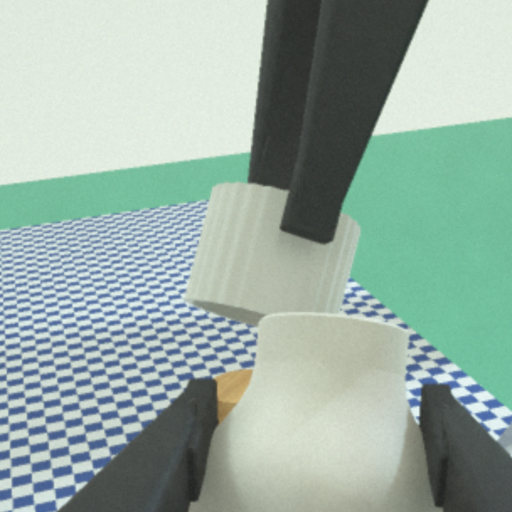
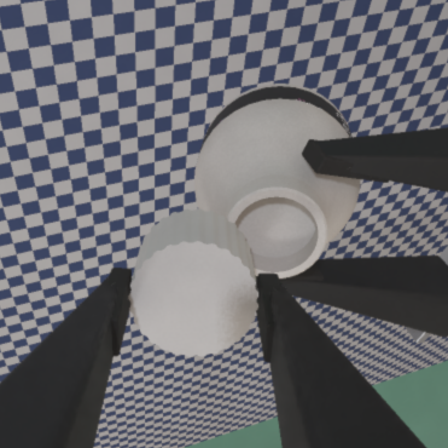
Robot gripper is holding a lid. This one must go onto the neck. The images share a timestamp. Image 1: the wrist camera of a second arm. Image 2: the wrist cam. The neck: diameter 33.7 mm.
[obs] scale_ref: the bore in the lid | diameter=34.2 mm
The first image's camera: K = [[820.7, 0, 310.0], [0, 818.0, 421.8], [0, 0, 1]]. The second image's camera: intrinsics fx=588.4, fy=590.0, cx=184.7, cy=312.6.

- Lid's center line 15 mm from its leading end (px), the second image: [194, 282]
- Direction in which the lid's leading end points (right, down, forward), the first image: [-0.25, 0.97, 0.00]
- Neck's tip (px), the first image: [334, 326]
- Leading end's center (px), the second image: [194, 263]
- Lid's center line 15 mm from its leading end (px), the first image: [273, 262]

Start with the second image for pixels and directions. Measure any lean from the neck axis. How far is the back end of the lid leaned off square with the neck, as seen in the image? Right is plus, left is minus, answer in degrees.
5.2°

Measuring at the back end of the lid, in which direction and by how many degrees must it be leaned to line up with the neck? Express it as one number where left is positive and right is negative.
+5.2°

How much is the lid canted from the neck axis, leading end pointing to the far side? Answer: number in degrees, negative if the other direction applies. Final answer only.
7.9

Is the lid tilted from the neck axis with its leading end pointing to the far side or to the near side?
Far side

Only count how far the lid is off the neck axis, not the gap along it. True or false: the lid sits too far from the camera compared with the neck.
True
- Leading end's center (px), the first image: [258, 320]
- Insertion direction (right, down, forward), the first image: [-0.09, 0.99, -0.05]
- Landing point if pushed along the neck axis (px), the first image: [257, 333]
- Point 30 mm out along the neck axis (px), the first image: [346, 196]
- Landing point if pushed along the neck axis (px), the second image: [196, 258]
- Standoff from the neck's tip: 0.003 m
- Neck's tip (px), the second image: [274, 236]
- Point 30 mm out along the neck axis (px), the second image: [274, 286]

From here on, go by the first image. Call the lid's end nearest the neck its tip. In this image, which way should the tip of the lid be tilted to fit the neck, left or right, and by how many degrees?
Right, 8.9 degrees

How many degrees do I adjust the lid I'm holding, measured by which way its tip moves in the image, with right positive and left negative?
8.9°
